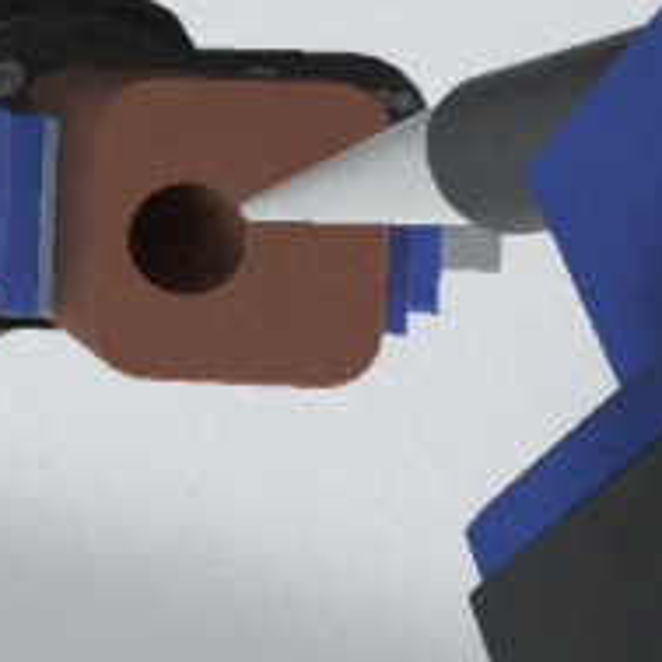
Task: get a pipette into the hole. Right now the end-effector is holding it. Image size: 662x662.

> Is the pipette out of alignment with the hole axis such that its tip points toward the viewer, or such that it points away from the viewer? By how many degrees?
4° toward
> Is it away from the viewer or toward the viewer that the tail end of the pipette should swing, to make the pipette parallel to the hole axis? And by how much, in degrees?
4° toward
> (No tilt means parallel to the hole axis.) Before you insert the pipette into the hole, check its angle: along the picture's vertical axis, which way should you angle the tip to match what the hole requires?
Up
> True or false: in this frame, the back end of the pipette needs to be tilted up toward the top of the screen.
False
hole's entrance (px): [186, 239]
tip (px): [252, 209]
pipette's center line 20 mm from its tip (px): [362, 185]
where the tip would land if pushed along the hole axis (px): [197, 193]
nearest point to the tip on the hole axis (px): [240, 260]
